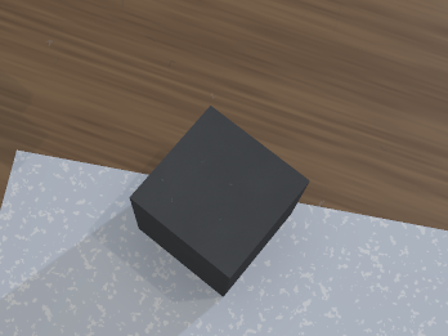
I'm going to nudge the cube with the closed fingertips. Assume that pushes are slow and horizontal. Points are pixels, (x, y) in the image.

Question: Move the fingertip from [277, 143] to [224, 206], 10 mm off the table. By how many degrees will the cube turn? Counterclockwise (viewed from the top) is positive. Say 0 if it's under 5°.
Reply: 0
